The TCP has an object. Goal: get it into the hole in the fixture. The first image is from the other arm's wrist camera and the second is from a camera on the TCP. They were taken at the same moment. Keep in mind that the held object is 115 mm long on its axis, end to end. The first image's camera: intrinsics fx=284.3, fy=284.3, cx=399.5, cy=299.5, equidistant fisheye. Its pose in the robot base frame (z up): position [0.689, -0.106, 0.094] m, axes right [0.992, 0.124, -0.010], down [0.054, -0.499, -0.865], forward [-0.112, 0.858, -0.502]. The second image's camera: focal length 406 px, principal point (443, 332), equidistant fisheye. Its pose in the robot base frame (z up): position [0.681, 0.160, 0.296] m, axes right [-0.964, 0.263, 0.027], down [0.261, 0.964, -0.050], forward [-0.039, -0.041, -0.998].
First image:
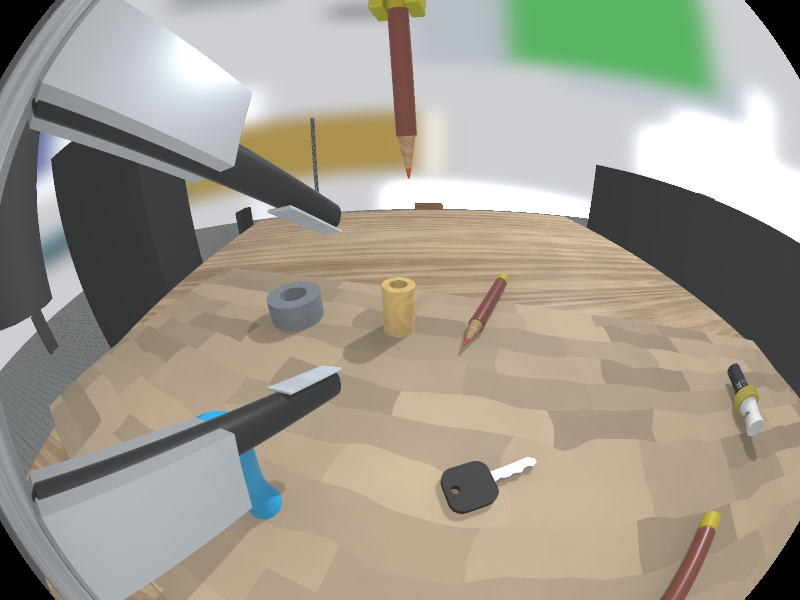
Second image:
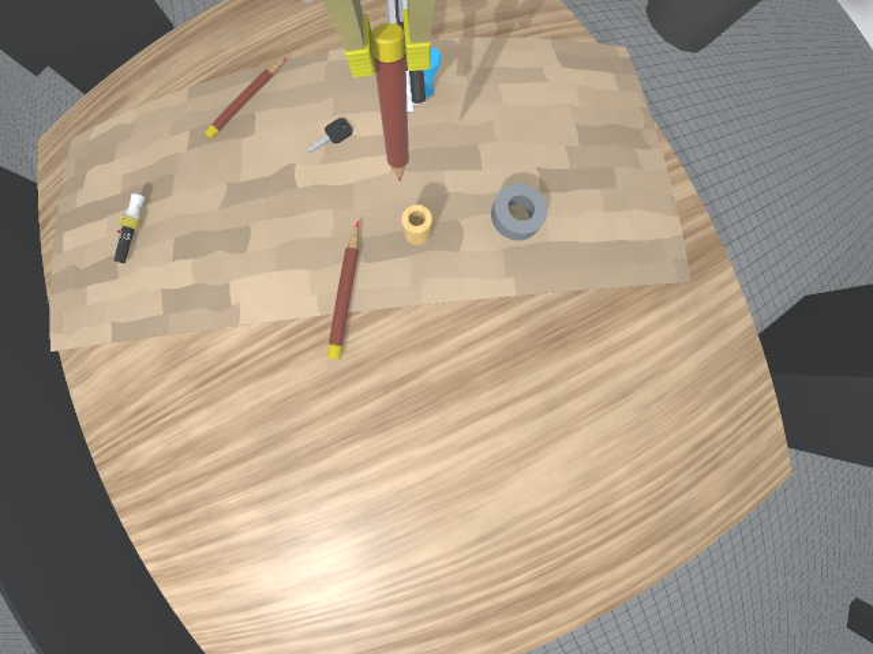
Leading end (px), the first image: (408, 178)
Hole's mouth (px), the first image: (398, 284)
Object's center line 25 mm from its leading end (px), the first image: (406, 135)
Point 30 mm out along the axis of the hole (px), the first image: (397, 241)
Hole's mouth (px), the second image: (416, 218)
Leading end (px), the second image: (399, 180)
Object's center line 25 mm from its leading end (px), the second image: (398, 158)
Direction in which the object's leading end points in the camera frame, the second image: [-0.06, 0.11, 0.99]
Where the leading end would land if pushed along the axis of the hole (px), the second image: (406, 218)
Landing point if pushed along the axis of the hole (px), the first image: (408, 286)

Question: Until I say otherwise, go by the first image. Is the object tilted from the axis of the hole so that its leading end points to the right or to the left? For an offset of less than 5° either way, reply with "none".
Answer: none

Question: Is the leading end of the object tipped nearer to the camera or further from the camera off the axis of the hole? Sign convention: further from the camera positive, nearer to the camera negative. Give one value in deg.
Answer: 3

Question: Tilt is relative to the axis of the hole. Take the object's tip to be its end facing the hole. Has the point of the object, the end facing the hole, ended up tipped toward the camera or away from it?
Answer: Away from it
